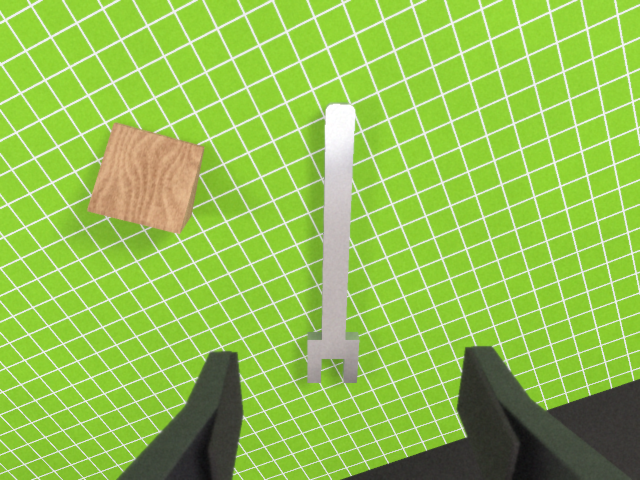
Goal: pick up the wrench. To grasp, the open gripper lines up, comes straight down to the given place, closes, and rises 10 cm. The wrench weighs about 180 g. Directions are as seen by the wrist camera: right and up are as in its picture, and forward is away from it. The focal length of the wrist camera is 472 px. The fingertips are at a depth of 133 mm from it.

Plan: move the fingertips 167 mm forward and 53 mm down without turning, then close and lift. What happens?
It's held firmly, and lifts cleanly.

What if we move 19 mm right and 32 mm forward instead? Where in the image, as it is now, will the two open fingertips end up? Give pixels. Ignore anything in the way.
[311, 355] and [488, 352]

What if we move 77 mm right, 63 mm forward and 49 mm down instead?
[452, 456] and [601, 452]
